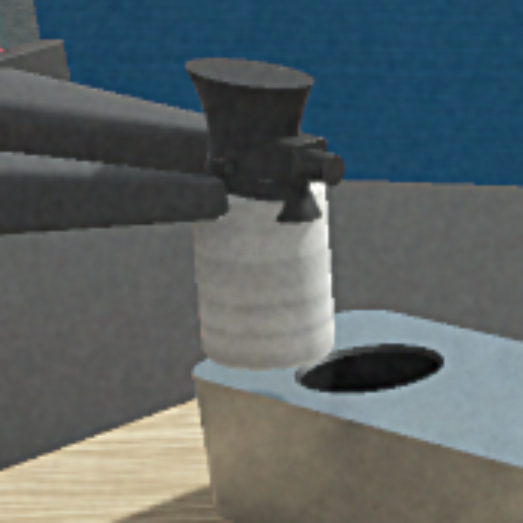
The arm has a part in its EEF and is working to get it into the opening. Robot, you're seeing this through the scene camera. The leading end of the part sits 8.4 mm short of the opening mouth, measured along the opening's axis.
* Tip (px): [269, 349]
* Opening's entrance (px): [369, 368]
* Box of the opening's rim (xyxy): [300, 345, 438, 391]
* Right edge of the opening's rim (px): [438, 359]
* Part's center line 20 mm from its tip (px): [260, 233]
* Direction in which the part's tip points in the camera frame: [-0.02, 0.92, 0.39]
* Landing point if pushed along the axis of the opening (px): [276, 397]
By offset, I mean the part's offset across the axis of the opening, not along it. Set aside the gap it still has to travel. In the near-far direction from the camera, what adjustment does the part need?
Move it farther from the camera.
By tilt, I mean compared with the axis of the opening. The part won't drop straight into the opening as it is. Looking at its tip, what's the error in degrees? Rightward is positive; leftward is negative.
-4°
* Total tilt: 4°
